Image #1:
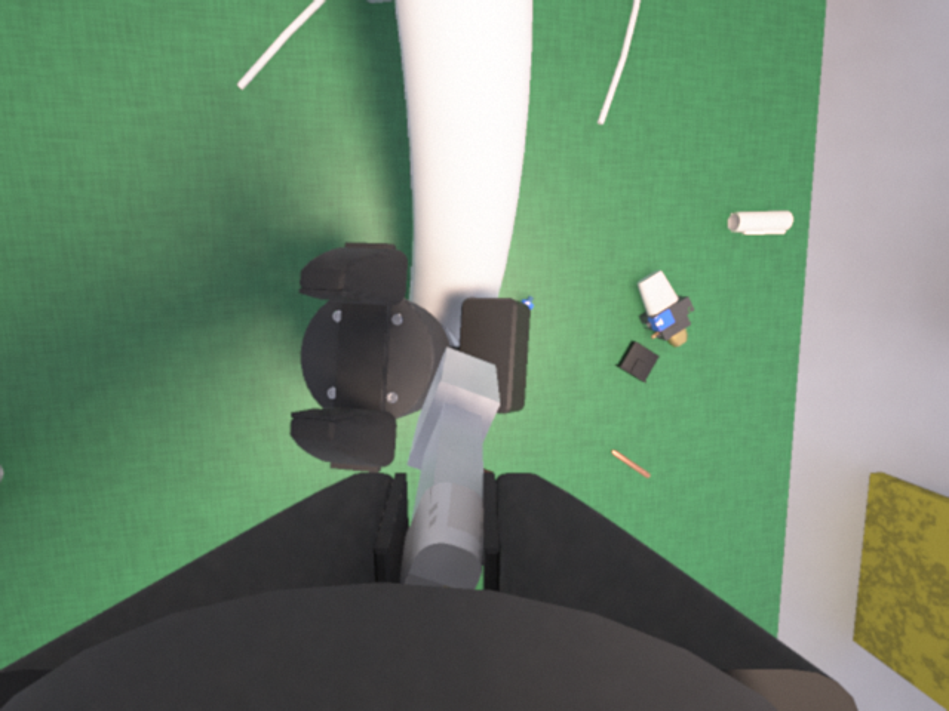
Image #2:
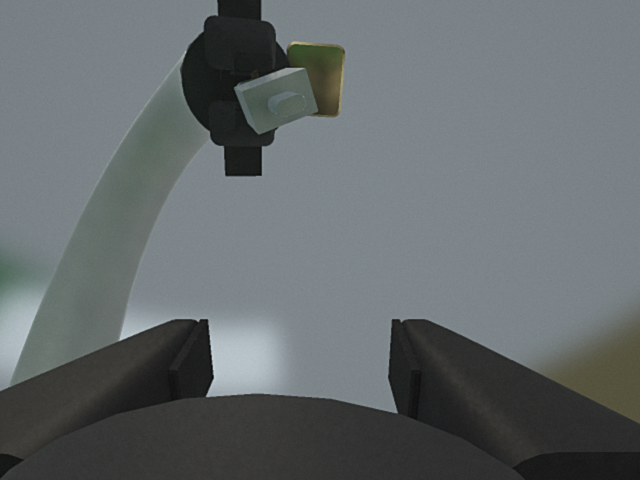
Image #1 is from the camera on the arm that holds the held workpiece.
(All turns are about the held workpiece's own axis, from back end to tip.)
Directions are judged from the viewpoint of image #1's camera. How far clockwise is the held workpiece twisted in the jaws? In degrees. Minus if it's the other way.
+22
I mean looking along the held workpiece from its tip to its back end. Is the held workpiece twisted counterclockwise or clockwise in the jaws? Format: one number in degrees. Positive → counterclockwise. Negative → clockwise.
+22
